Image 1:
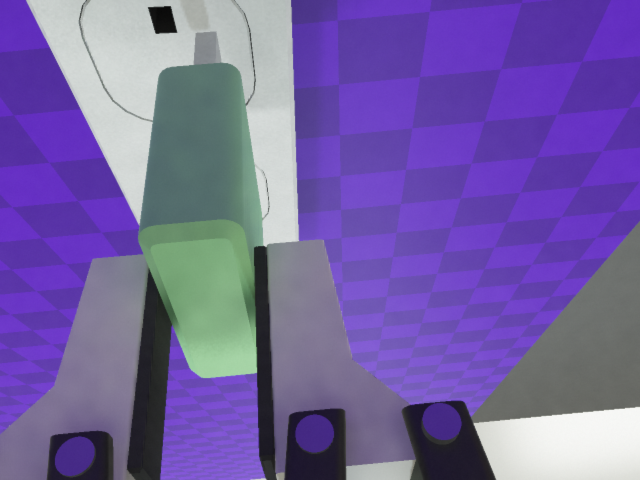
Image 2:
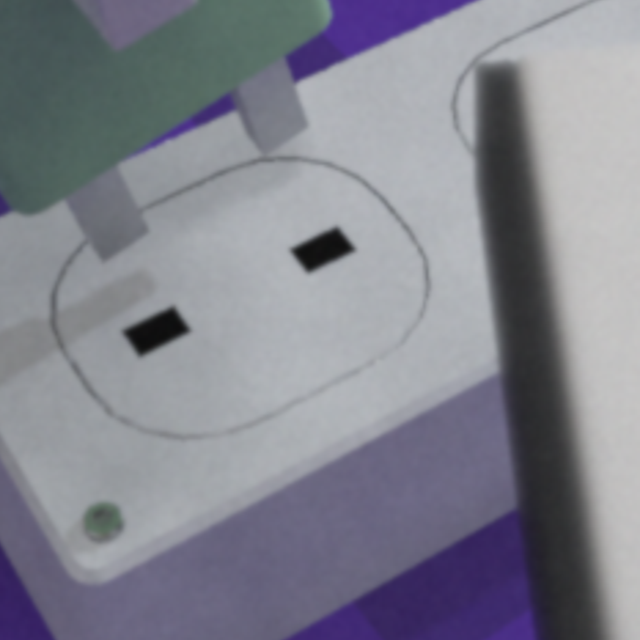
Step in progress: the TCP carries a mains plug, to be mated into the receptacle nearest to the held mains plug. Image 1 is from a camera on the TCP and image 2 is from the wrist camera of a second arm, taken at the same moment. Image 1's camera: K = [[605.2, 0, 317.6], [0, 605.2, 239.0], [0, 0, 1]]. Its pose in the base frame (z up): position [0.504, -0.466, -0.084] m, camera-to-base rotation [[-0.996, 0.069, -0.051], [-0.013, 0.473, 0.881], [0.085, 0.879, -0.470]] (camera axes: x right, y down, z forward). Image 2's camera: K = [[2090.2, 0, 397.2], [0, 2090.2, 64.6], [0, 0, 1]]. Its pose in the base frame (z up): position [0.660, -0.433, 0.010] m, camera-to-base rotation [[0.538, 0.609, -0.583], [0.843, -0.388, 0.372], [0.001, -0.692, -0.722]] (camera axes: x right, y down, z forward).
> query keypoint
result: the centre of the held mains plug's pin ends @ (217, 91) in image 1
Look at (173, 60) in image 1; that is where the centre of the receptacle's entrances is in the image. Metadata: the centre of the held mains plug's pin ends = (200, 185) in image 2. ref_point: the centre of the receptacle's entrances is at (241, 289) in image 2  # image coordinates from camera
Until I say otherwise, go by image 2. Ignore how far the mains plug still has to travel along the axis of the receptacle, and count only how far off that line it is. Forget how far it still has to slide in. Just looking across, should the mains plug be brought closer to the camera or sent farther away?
closer
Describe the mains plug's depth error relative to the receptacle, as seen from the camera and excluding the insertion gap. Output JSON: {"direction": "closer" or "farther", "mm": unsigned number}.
{"direction": "farther", "mm": 9}
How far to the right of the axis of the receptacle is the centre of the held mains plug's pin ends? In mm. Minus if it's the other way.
-4
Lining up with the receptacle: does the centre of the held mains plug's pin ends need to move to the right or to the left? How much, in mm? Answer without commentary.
4 mm right
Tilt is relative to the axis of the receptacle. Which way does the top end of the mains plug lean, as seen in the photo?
Left
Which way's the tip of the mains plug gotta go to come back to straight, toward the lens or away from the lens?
Toward
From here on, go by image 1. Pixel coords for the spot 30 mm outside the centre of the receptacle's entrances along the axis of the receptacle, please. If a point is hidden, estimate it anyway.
(169, 175)
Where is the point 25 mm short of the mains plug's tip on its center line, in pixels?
(216, 173)
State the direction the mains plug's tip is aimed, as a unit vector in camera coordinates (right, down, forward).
[-0.09, -0.76, 0.64]
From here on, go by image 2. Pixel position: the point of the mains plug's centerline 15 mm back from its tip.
(166, 109)
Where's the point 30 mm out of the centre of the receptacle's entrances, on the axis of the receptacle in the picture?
(225, 114)
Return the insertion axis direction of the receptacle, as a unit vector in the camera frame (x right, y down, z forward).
[0.00, 0.69, 0.72]
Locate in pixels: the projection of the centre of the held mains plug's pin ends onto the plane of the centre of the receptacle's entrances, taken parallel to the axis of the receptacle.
(205, 235)
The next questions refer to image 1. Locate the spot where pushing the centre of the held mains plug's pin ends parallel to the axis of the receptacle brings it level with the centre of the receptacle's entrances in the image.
(217, 59)
